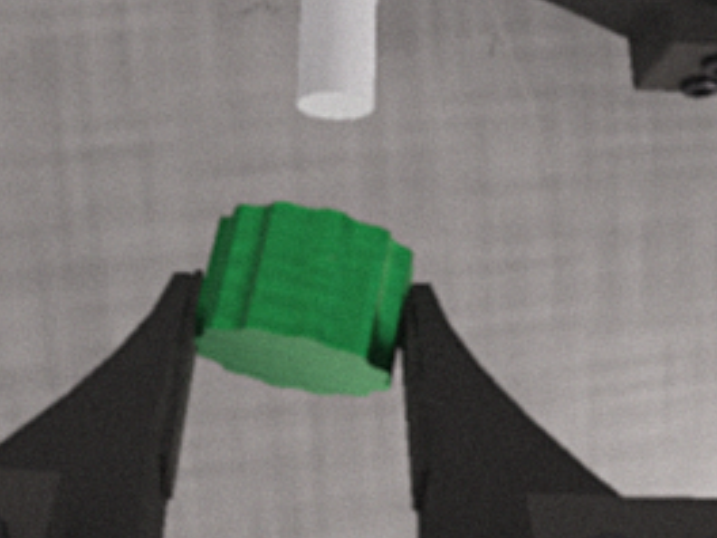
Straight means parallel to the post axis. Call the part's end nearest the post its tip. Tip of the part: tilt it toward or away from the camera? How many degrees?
Toward, 7°
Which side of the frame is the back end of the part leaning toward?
Left
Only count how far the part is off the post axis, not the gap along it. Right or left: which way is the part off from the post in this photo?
It's off to the left.
